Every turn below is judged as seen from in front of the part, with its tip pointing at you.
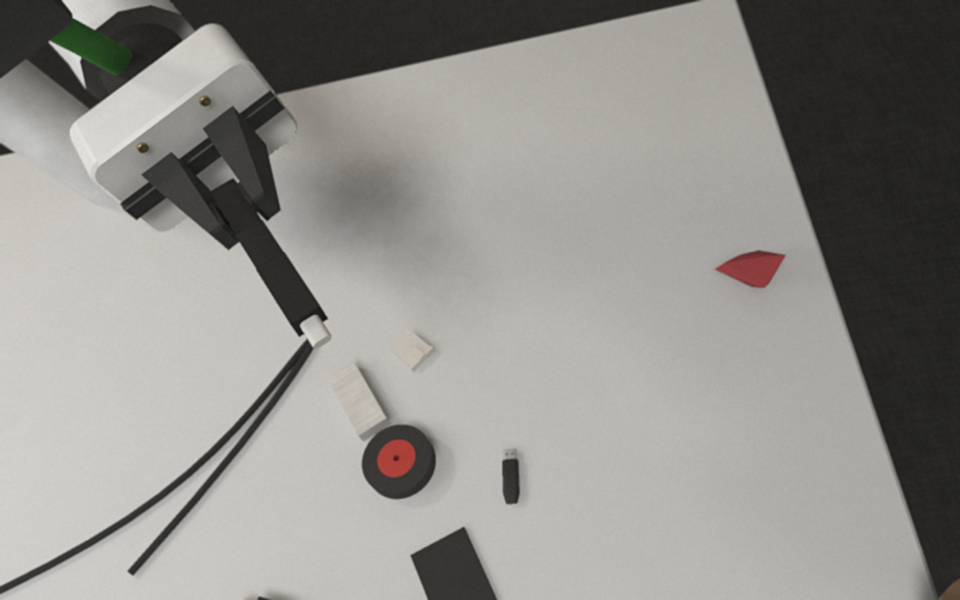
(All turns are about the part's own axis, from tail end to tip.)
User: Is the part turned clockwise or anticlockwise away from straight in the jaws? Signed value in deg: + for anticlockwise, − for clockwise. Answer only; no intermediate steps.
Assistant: -9
